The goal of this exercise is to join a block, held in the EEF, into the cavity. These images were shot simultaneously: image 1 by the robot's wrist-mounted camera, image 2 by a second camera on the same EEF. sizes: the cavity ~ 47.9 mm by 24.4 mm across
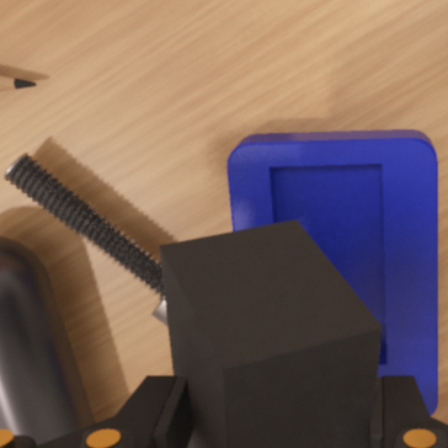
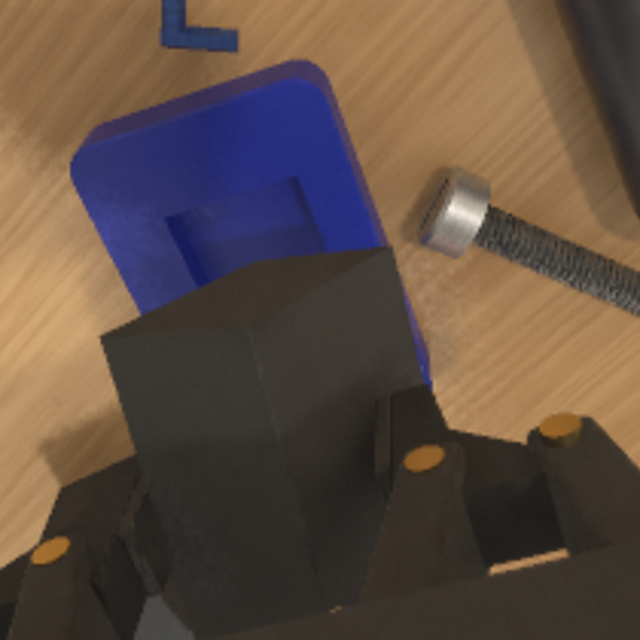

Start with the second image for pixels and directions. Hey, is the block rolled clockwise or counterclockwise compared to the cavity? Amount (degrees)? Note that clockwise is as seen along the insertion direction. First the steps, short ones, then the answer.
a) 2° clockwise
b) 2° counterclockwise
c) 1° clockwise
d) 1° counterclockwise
Across its leading end, its midline runs from x=322, y=252 to x=395, y=547
Matched to the cavity, that would run from x=318, y=253 to x=399, y=548
So it's rolled about 2° clockwise
Answer: a
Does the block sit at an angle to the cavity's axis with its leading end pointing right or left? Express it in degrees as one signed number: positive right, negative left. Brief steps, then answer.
Leading end at x=360, y=406
30 mm back along its center line: x=238, y=502
If it were straight, that would be at x=359, y=545
The difference has a component of 124.5 px left
At about 8.14 px/mm, that's 124.5 / 8.14 = 15.3 mm
Its tail end leans asin(15.3 / 30) = 31° that way, so its leading end points right
Answer: 31
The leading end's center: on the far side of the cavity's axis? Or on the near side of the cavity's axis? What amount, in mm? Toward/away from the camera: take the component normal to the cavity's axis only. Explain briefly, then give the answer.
The second image: leading end at x=360, y=406, cavity at x=280, y=313
The first image: leading end at x=235, y=341, cavity at x=330, y=270
Let g be the gap along the axis, d the offset away from the second image's camera, and s the offset to the right in the second image
s ≈ 14.1 mm
In the second image it looks 11.9 mm out along the axis: 0.49 g + 0.87 d - 0.07 s = 11.9
In the first image it looks 15.7 mm out along the axis: 0.33 g - 0.92 d - 0.21 s = 15.7
Solving: g = 38.1 mm, d = -6.6 mm
Answer: Near side, 6.6 mm
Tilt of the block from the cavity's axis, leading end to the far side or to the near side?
Far side
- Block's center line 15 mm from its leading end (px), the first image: x=263, y=392
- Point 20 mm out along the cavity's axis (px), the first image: x=325, y=302
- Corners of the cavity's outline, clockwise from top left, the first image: x=268, y=166, x=381, y=163, x=387, y=365, x=284, y=367
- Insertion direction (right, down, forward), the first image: [0.00, -0.36, 0.93]
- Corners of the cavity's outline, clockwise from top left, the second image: x=163, y=218, x=296, y=175, x=386, y=398, x=267, y=432
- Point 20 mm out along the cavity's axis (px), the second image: x=272, y=372
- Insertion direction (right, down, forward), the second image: [-0.03, -0.51, 0.86]
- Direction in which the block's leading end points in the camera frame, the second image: [0.48, -0.34, 0.81]
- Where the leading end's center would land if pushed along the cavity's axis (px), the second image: x=361, y=286
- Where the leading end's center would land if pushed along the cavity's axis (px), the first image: x=261, y=274
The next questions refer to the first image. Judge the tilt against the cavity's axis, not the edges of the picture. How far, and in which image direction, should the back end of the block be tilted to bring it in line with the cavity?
30° to the left
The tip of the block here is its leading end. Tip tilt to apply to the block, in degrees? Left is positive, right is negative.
-30°
